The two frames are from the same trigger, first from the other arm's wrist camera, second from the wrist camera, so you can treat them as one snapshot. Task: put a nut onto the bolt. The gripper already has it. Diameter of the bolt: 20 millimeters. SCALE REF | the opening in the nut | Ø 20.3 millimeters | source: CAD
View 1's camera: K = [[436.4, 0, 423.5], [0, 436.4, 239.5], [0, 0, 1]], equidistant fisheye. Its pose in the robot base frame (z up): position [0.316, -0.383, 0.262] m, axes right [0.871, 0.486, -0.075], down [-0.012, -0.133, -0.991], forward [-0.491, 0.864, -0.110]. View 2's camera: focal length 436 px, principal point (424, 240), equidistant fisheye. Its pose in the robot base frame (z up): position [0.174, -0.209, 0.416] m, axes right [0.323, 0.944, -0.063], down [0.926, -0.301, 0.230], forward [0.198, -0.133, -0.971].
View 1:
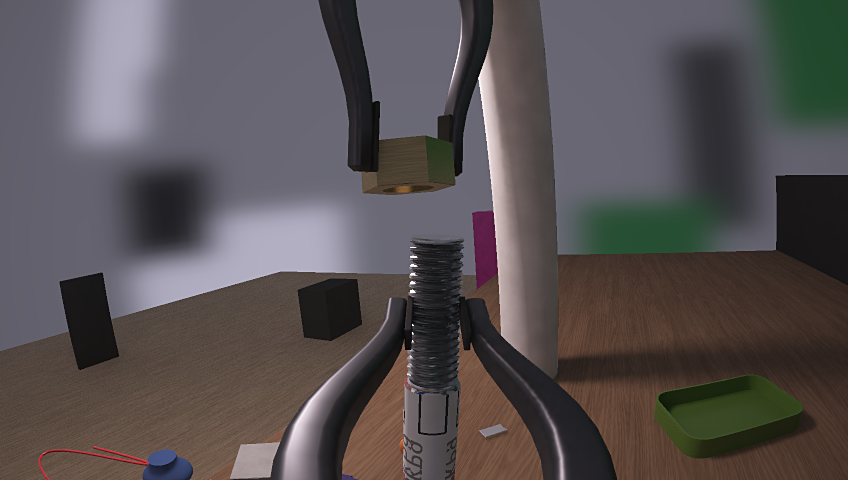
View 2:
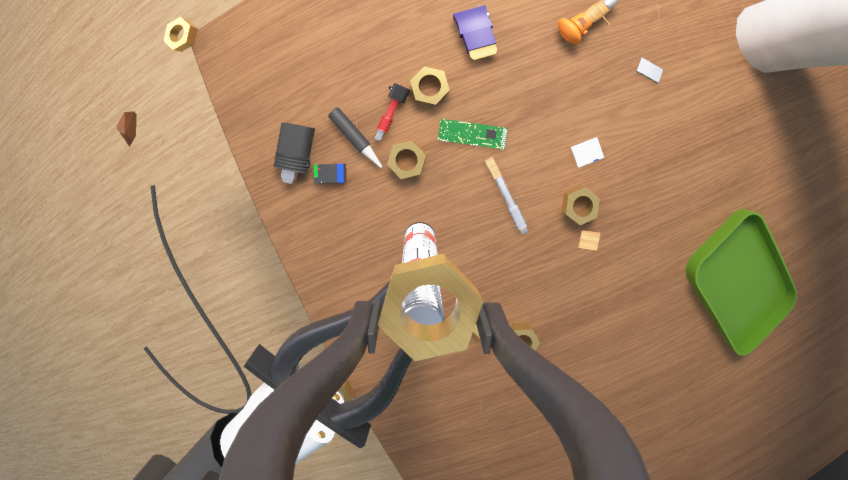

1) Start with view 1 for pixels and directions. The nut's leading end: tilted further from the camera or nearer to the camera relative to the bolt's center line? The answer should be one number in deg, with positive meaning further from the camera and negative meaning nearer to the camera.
-6
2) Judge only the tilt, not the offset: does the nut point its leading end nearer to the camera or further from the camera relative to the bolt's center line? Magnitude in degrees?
6° nearer
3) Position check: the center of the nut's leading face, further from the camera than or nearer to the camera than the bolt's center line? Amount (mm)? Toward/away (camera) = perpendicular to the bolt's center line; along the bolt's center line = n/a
16.6 mm further
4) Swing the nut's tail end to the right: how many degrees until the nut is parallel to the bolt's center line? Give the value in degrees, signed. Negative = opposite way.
+6
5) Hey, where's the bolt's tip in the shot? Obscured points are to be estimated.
(437, 236)
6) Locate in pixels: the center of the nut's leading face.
(408, 189)
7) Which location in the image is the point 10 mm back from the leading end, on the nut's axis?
(406, 164)
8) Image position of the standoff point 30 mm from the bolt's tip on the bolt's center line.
(439, 152)
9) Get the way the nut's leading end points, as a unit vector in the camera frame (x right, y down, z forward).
[0.07, 1.00, 0.00]
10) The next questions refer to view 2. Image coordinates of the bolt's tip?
(421, 325)
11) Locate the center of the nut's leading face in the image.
(429, 299)
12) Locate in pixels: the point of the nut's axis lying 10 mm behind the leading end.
(429, 307)
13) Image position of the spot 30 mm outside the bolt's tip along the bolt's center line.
(422, 363)
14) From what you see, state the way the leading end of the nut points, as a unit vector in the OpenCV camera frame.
[-0.02, -0.15, 0.99]
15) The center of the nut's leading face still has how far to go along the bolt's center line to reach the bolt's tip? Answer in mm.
16.8 mm
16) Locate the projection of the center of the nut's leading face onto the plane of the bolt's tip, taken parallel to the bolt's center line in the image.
(428, 282)
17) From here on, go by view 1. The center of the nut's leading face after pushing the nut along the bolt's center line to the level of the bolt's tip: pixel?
(407, 231)
